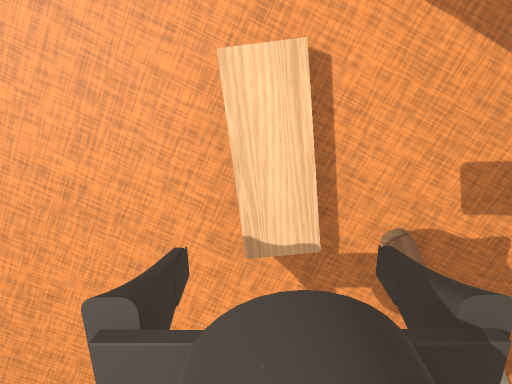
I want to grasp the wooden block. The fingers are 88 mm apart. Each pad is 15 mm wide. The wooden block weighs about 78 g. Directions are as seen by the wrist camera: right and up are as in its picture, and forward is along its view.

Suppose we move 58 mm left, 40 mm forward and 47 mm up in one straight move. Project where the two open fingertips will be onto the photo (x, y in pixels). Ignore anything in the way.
[104, 167] and [253, 165]

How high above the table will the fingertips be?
12 mm

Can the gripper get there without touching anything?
No
